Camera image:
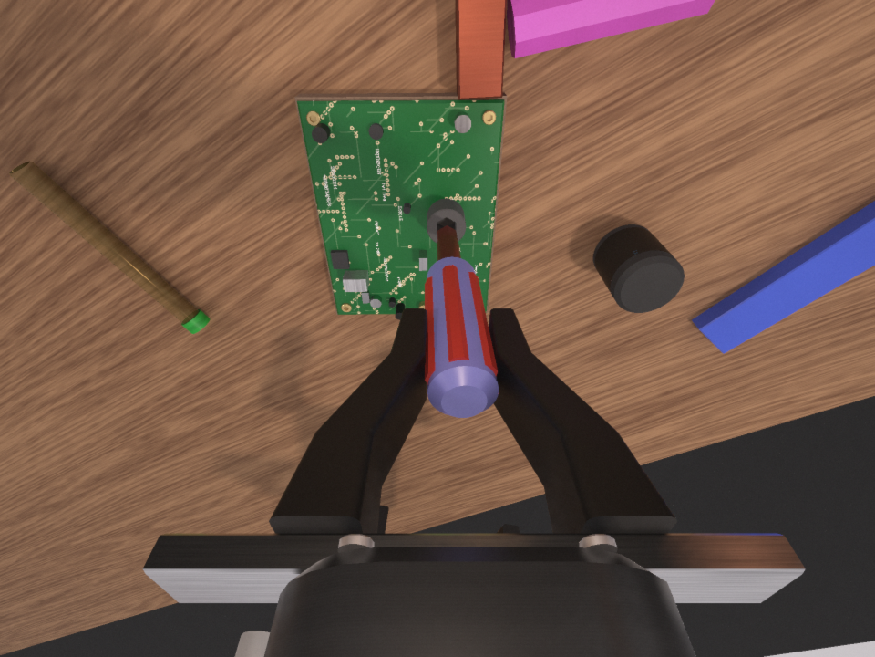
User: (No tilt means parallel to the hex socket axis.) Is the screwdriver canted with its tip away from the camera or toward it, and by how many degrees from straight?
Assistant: Tip away from the camera, 2.0°
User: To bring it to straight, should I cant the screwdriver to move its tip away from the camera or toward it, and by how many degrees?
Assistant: Tip toward the camera, 2.0°
